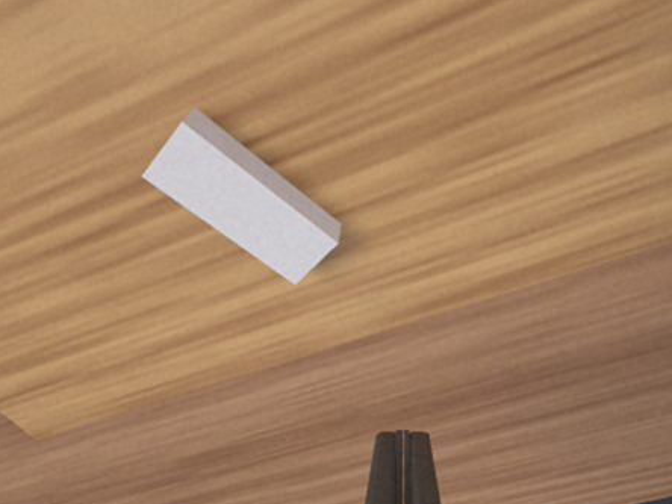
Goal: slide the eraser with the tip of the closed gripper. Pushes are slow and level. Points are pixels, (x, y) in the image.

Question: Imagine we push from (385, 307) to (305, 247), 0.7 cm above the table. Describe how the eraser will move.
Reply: It slides along with almost no turn.
